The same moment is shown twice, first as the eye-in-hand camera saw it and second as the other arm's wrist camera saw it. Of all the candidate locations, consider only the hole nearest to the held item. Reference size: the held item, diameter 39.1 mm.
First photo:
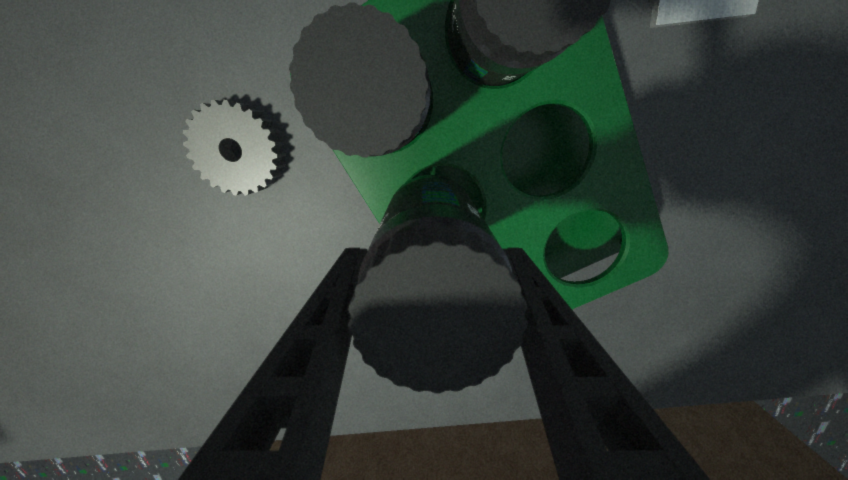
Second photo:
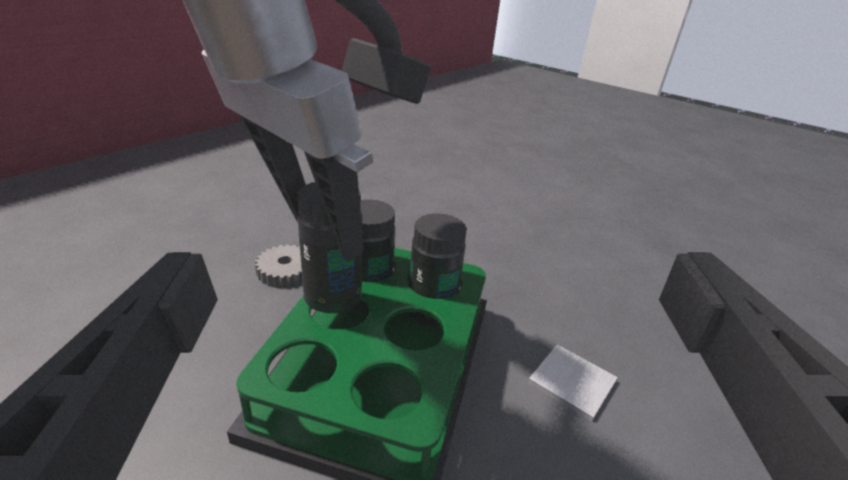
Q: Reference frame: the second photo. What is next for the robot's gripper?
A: Move the held item 5 mm to the right and 3 mm toward the viewer. Then guide it straight in.

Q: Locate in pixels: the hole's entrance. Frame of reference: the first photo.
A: (441,209)

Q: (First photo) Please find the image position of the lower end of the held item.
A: (430,217)

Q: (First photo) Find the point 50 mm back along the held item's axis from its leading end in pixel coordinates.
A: (433,264)

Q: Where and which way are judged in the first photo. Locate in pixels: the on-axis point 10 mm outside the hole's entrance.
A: (443,215)

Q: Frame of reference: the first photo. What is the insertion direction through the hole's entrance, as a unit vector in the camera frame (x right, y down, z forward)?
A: [0.00, -0.35, 0.94]

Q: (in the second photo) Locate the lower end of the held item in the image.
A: (333,296)

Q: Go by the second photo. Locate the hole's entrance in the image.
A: (340,307)

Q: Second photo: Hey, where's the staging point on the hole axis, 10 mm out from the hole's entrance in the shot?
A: (340,296)

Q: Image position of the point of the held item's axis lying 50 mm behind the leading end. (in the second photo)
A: (330,234)

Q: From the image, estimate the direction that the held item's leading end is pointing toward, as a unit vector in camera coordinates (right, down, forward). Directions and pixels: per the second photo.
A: [-0.08, 0.84, 0.54]

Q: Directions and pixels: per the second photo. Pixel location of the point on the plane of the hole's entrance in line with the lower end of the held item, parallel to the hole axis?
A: (333,304)

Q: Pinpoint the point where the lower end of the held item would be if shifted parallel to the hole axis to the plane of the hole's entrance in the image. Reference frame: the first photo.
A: (430,212)

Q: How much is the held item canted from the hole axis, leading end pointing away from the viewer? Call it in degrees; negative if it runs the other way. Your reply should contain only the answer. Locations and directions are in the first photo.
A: 0
